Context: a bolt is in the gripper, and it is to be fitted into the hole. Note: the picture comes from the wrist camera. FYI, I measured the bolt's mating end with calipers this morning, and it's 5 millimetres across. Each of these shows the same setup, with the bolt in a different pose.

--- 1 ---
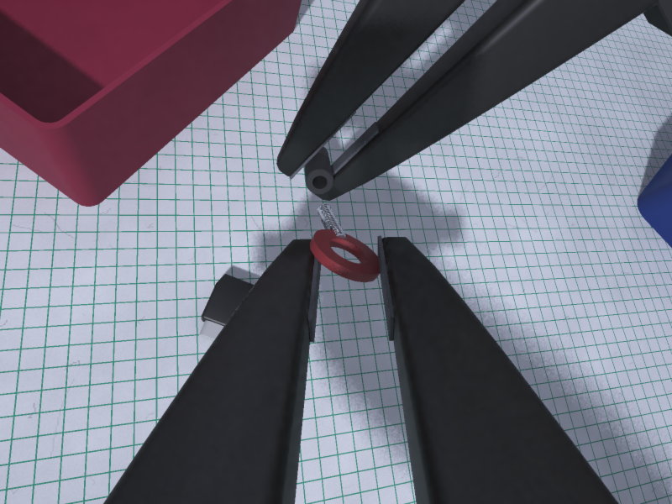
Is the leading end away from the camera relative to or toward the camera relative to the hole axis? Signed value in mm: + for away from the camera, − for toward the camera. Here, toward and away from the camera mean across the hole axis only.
-2
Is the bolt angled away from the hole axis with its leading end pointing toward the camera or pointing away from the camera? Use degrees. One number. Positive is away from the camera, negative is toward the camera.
1
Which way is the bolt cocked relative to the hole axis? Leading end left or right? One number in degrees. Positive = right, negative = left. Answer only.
-9

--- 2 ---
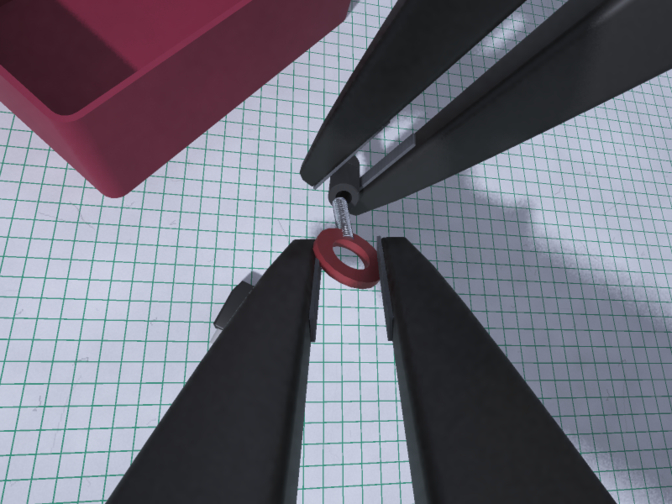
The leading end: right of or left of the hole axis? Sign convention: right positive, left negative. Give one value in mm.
-1
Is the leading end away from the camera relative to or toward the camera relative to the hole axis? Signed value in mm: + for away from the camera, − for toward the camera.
0
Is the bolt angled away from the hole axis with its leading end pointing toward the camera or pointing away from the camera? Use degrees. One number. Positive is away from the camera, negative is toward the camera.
-2
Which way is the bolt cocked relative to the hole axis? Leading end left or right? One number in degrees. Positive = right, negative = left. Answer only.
-8

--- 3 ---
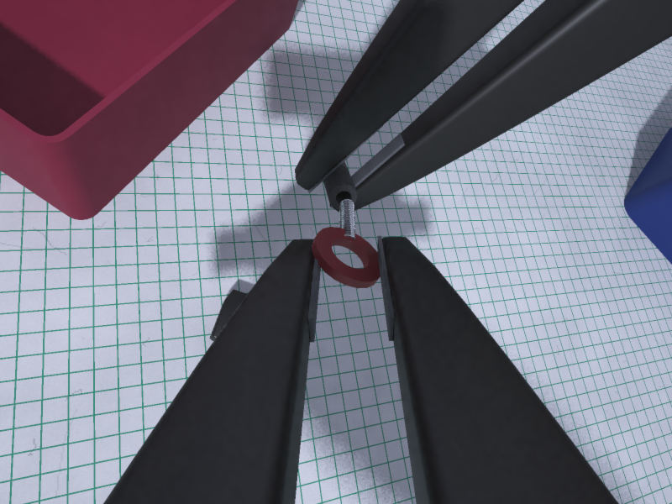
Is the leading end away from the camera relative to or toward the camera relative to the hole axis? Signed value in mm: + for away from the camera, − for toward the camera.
-4
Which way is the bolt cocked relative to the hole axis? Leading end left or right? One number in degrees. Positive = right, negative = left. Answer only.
10

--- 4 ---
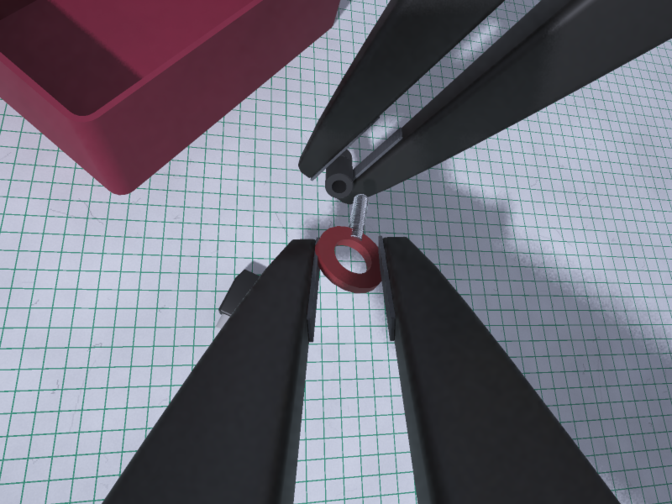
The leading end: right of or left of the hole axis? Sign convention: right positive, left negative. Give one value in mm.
8
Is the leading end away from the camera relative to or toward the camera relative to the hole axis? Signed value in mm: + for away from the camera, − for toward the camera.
-6
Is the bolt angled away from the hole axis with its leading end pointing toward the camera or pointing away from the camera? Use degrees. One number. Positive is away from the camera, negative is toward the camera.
-7
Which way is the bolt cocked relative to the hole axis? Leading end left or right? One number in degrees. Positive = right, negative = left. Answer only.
8

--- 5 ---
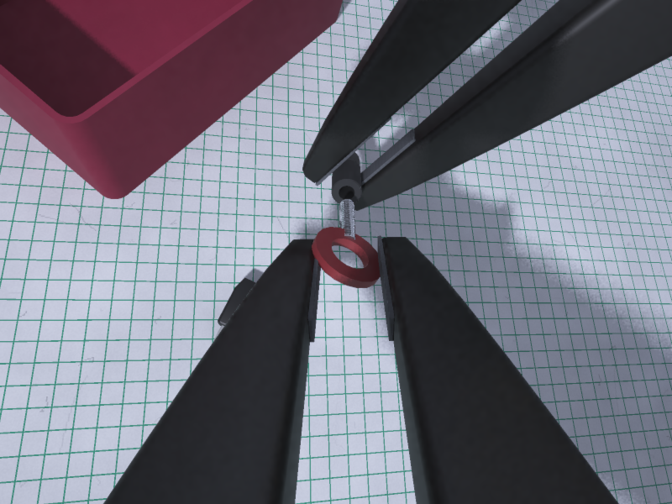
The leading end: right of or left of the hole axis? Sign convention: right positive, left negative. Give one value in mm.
0
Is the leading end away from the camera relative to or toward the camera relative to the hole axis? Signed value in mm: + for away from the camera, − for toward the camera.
0
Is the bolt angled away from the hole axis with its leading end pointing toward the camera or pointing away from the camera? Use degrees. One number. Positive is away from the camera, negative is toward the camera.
0
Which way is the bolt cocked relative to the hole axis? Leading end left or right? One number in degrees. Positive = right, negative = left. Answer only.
0

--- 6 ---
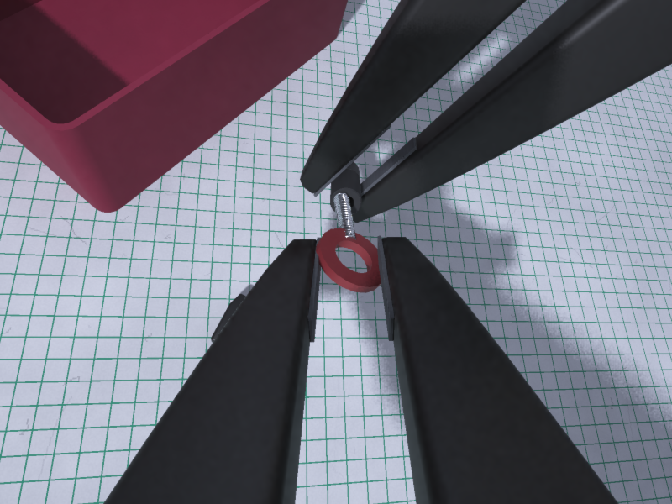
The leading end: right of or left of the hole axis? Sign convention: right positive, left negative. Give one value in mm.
-2
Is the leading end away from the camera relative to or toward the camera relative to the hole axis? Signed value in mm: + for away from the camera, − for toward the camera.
-3
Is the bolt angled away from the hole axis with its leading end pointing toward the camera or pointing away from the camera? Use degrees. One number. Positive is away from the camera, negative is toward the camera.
-12
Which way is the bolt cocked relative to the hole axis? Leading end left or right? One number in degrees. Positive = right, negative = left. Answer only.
-6

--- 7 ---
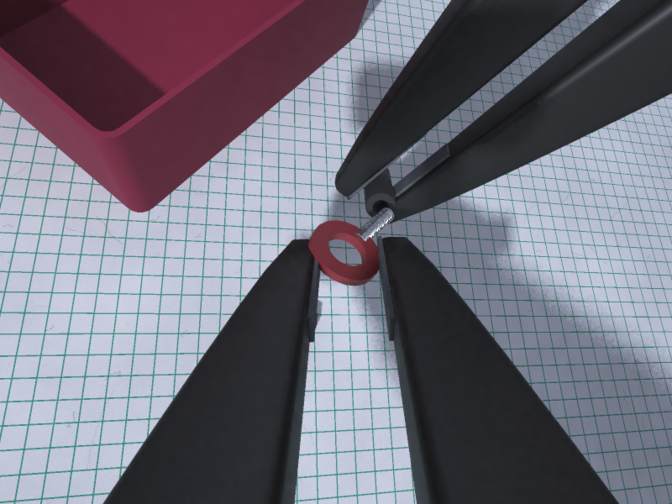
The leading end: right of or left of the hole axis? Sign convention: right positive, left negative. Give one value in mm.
2
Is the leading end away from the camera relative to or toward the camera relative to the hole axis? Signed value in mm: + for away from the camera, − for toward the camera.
-2
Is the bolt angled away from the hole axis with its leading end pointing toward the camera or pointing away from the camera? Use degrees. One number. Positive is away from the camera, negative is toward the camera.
11
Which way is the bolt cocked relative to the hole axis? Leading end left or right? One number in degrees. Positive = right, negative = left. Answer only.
30

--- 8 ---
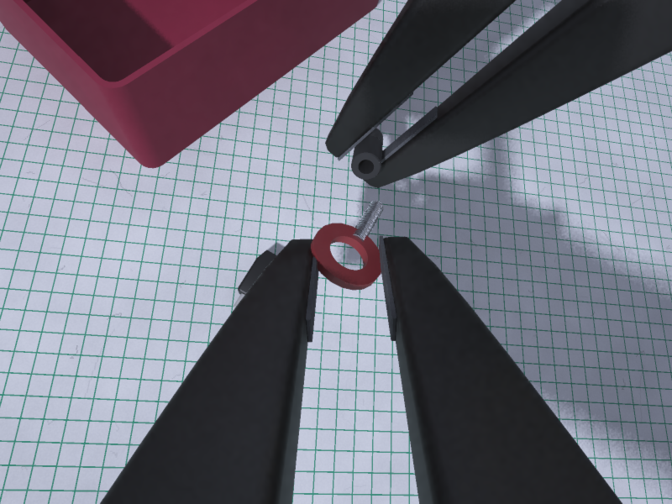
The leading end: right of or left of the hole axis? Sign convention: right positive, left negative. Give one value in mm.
5
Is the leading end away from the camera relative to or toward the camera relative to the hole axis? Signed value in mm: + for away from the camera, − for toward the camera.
5
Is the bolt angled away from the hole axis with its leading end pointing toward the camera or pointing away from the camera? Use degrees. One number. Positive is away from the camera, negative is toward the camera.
-1
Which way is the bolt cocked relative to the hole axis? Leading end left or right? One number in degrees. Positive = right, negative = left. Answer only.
16
